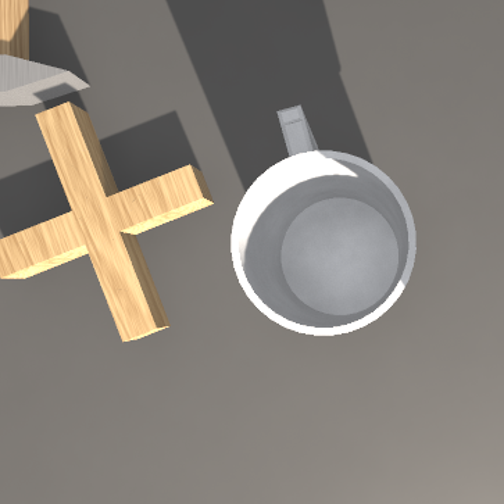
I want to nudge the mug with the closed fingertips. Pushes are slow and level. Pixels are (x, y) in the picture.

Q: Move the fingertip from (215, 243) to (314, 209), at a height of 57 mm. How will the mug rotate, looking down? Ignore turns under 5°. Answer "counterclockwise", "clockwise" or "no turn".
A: clockwise
